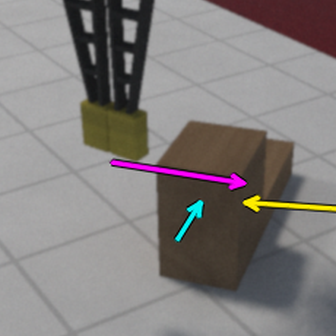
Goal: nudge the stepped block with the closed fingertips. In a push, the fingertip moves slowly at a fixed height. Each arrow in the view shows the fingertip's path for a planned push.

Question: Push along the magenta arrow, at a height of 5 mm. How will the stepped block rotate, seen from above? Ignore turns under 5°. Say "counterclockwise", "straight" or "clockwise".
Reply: clockwise
